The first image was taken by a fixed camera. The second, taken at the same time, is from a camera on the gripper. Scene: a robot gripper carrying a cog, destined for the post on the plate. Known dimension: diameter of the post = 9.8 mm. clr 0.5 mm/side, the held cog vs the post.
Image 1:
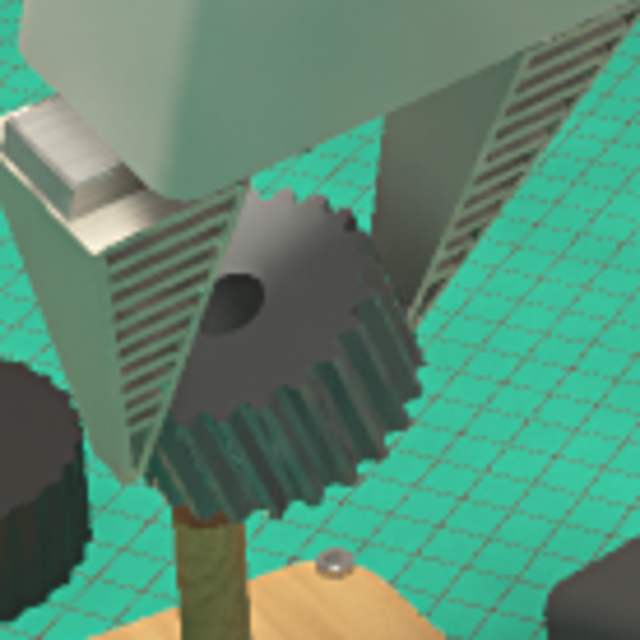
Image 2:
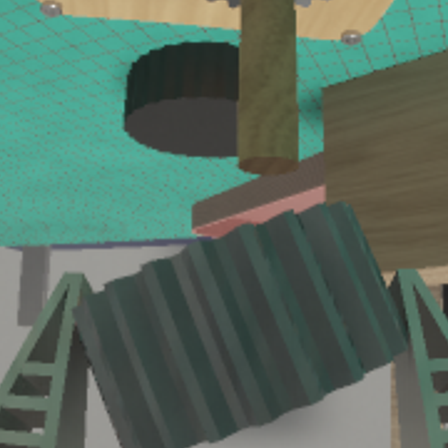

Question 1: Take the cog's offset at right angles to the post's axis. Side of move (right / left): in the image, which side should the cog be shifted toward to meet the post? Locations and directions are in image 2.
Right
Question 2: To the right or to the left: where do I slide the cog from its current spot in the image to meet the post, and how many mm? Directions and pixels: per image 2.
To the right, 7.8 mm
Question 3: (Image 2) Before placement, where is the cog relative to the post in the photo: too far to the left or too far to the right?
It's too far to the left.
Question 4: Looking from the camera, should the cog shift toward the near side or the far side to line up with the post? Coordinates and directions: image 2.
Far side
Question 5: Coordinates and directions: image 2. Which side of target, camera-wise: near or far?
Near.
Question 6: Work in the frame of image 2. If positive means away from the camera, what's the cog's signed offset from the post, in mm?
-7.0 mm
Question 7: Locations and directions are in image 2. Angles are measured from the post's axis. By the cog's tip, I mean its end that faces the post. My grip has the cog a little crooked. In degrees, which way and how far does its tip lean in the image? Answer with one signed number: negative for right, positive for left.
23°
